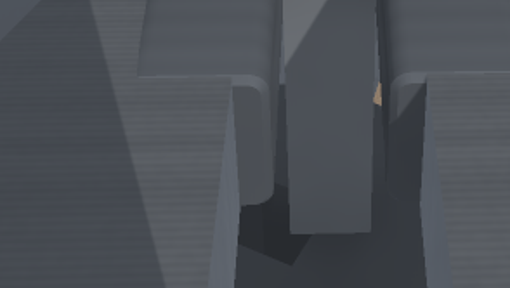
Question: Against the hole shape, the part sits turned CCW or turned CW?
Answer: CCW

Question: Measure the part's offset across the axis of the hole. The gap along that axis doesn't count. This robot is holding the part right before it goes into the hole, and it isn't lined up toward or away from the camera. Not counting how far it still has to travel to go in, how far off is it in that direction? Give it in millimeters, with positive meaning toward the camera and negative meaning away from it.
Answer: -1.1 mm

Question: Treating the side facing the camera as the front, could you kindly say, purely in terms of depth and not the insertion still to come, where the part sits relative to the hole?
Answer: Behind it

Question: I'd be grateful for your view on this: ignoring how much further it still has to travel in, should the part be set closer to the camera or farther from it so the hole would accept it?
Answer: closer

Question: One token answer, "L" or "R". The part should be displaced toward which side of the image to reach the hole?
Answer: L
